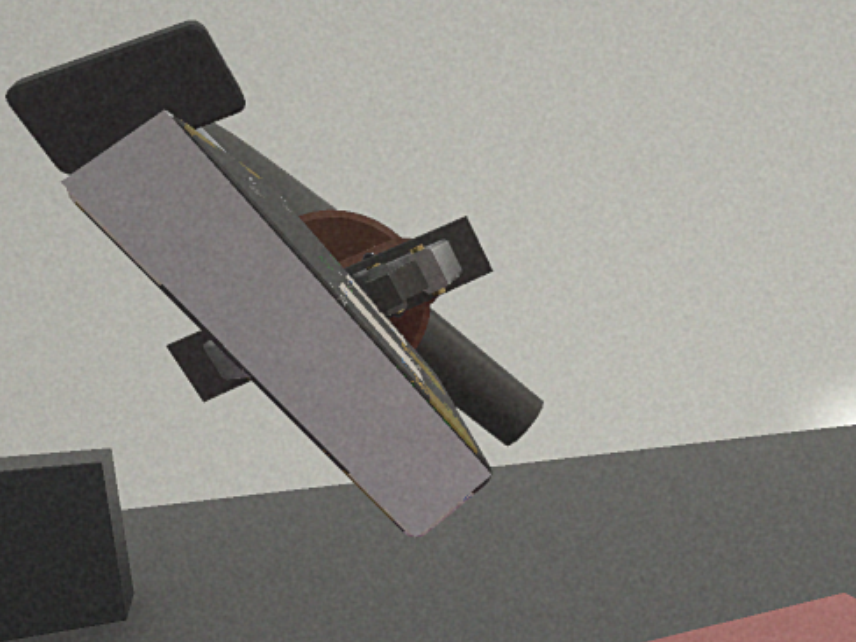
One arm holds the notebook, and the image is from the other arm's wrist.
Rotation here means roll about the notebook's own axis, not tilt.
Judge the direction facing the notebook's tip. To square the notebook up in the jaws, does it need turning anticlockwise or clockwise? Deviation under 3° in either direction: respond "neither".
Clockwise
